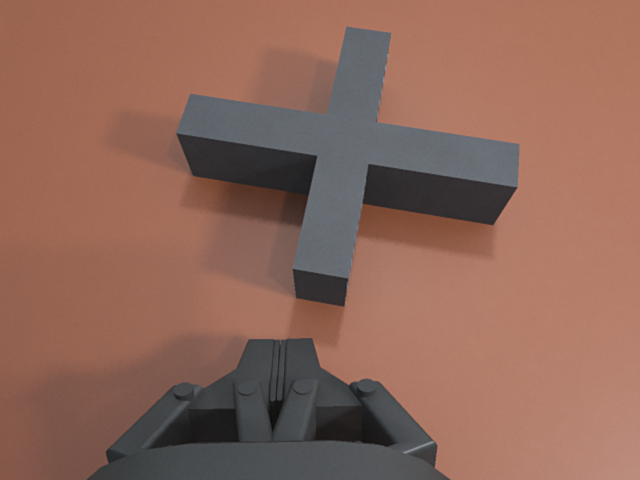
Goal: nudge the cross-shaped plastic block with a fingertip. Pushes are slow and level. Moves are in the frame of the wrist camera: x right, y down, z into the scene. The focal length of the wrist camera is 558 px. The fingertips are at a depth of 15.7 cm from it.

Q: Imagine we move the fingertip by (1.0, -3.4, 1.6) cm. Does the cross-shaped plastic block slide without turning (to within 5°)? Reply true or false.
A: true

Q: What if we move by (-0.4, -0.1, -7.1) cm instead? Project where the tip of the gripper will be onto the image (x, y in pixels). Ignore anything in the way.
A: (223, 459)
